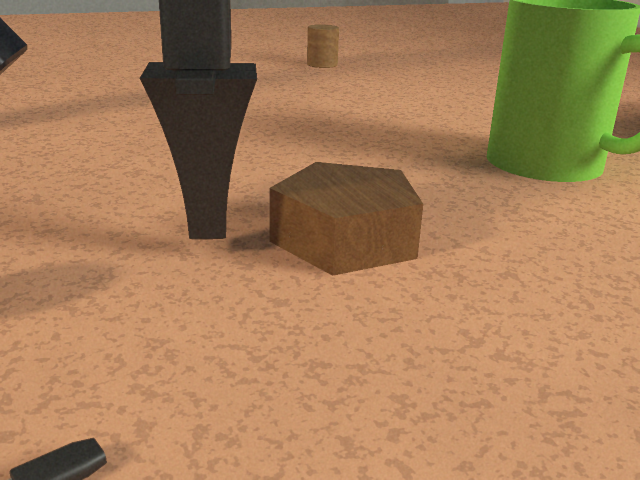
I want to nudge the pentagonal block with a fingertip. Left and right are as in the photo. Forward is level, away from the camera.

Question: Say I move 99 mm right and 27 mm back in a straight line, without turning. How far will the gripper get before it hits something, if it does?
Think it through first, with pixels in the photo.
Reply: Path of the gripper's tip: (208, 234) to (423, 267)
Height above the table: 10 mm to 10 mm
After 36 mm, a finger hits the pentagonal block at (299, 201).
Answer: About 36 mm
